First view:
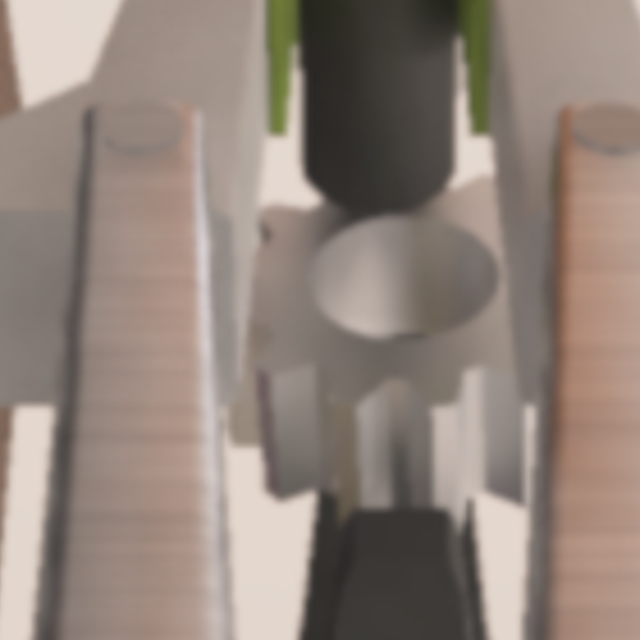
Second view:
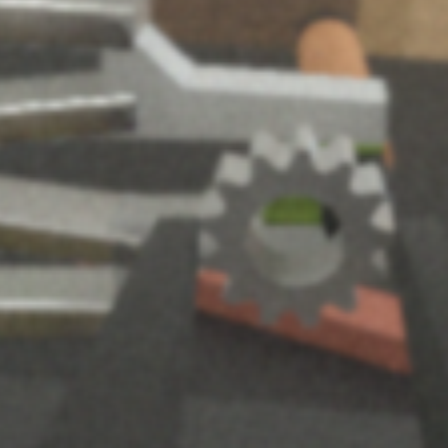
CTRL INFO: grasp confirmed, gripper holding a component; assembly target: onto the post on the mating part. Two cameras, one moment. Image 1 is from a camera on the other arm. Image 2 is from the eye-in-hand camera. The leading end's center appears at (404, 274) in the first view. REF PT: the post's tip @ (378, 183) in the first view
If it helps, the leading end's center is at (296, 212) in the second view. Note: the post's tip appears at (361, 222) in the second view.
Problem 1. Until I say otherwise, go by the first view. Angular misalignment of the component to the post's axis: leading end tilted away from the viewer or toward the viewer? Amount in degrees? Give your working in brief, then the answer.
Leading end at (404, 274)
10 mm back along its center line: (407, 376)
If it were straight, that would be at (403, 373)
The difference has a component of 2.4 px toward the viewer
At about 8.94 px/mm, that's 2.4 / 8.94 = 0.3 mm
Its back end leans asin(0.3 / 10) = 2° that way, so its leading end points away from the viewer
=> away, 2°
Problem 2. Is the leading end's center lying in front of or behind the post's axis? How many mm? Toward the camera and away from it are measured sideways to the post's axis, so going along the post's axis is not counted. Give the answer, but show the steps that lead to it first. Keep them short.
The first view: leading end at (404, 274), post at (378, 183)
The second view: leading end at (296, 212), post at (361, 222)
Let g be the gap along the axis, d the offset away from the first view's camera, and s the offset to the right in the first view
s ≈ 2.1 mm
In the first view it looks 6.9 mm out along the axis: 0.8 g - 0.6 d + 0.01 s = 6.9
In the second view it looks -9.8 mm across the axis (right is positive): 0.98 d + 0.2 s = -9.8
Solving: g = 0.8 mm, d = -10.4 mm
=> in front, 10.4 mm
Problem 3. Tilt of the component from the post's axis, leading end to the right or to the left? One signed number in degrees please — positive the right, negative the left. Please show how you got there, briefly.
Leading end at (404, 274)
10 mm back along its center line: (407, 376)
If it were straight, that would be at (403, 373)
The difference has a component of 4.0 px to the right
At about 12.47 px/mm, that's 4.0 / 12.47 = 0.3 mm
Its back end leans asin(0.3 / 10) = 2° that way, so its leading end points to the left
=> -2
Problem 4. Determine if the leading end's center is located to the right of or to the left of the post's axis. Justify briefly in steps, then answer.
Leading end at (404, 274), post at (378, 183)
Gap along the axis ≈ 0.8 mm
Pushed straight on, it lands at (404, 266)
Its miss has a component of 26.5 px to the right
Scale that way ≈ 12.43 px/mm
Offset = 26.5 / 12.43 = 2.1 mm
=> right
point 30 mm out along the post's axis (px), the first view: (378, 455)
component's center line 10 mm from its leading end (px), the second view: (296, 236)
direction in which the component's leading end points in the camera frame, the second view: [0.04, -0.32, 0.95]
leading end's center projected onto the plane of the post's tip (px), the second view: (296, 210)
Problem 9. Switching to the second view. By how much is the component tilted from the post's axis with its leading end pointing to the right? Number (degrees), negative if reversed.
1
